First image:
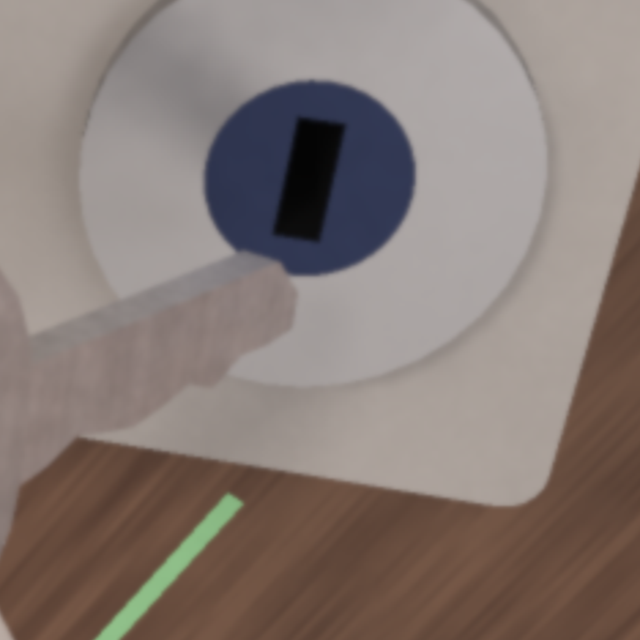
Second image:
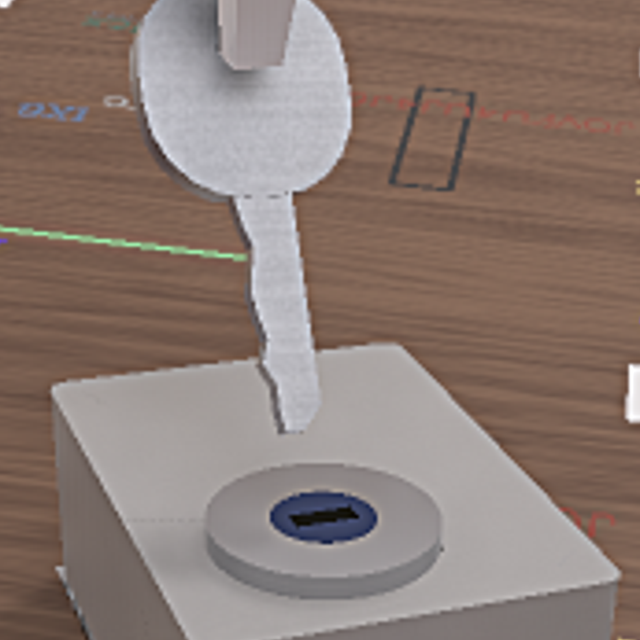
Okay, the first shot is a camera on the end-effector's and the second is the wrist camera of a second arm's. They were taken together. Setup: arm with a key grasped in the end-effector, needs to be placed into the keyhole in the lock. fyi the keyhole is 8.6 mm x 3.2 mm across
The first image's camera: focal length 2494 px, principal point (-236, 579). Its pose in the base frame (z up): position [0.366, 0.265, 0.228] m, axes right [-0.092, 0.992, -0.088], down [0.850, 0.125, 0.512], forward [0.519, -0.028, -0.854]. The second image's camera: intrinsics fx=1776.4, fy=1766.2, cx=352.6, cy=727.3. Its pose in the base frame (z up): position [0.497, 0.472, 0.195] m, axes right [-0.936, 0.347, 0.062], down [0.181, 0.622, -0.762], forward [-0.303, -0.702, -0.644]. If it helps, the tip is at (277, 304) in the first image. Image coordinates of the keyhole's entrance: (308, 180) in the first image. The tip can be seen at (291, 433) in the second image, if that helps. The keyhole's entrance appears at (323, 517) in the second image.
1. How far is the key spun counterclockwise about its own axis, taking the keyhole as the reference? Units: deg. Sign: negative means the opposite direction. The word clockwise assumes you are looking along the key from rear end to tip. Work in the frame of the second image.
+4

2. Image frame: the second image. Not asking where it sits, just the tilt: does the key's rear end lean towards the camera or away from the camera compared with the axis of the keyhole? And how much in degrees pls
away, 31°

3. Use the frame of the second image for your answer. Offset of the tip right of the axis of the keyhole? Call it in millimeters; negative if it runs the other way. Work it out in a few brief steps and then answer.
Tip at (291, 433), keyhole at (323, 517)
Gap along the axis ≈ 11.9 mm
Pushed straight in, it lands at (290, 517)
Its miss has a component of 33.2 px left
Scale that way ≈ 7.78 px/mm
Offset = 33.2 / 7.78 = 4.3 mm
Answer: -4.3
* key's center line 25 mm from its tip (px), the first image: (43, 406)
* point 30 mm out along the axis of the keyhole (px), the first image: (312, 371)
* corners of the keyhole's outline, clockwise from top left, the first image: (297, 116), (346, 123), (319, 242), (271, 235)
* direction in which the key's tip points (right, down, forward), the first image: [0.67, -0.31, 0.67]
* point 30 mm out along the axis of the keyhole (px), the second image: (329, 295)
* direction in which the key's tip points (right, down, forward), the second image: [0.14, 0.99, 0.07]
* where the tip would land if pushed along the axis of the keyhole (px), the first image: (278, 233)
